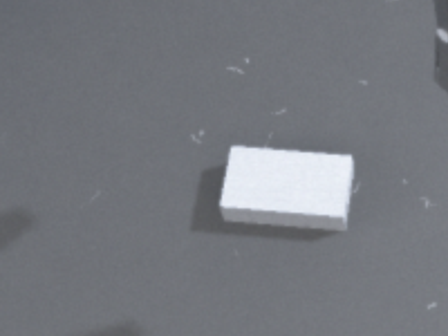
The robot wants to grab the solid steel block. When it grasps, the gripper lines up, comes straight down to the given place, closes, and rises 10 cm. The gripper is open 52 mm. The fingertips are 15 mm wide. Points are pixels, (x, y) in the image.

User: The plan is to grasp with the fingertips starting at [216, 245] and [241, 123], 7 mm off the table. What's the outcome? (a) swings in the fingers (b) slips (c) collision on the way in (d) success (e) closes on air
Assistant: d
